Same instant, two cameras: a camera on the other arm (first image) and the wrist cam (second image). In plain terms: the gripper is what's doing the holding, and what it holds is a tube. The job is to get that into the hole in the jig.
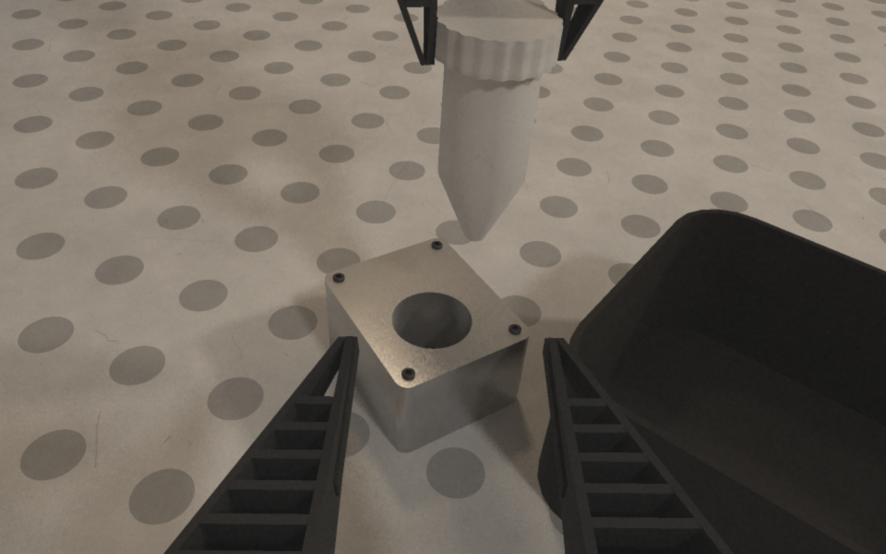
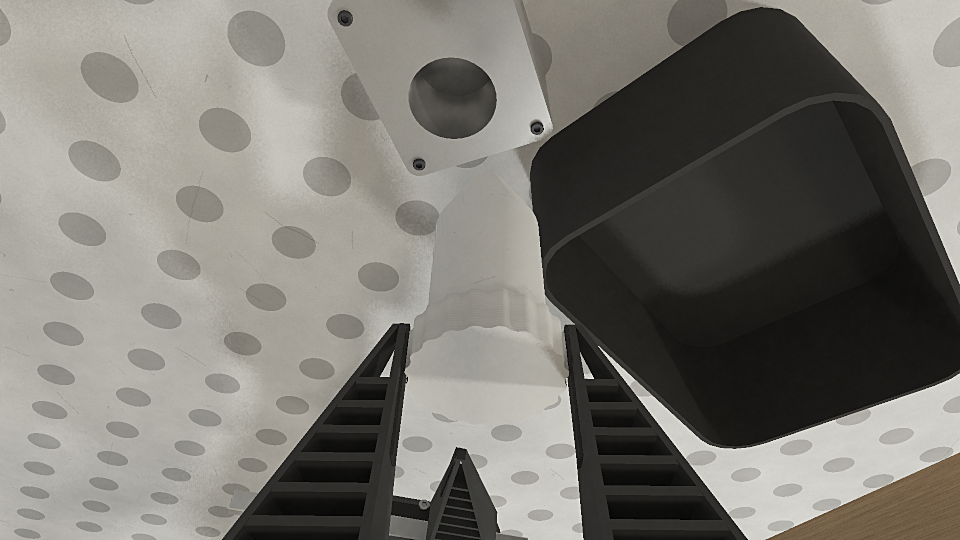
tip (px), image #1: [474, 235]
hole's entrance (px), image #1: [432, 319]
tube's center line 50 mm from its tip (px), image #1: [489, 99]
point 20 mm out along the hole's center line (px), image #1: [434, 280]
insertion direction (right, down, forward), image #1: [-0.06, 0.75, 0.65]
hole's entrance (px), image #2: [452, 100]
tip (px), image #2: [487, 178]
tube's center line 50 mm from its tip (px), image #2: [486, 298]
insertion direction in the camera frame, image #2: [0.01, -0.69, 0.73]
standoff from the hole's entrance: 42.1 mm
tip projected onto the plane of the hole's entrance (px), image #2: [487, 109]
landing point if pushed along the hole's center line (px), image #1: [465, 322]

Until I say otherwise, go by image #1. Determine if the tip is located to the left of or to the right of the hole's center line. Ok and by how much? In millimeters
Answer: right, 12.8 mm

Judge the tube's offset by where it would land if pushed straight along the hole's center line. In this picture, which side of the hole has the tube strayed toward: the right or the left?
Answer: It has strayed toward the right.

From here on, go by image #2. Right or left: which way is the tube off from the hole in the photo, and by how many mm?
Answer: Right, 12.4 mm

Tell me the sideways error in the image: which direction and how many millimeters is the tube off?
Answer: Right, 12.4 mm
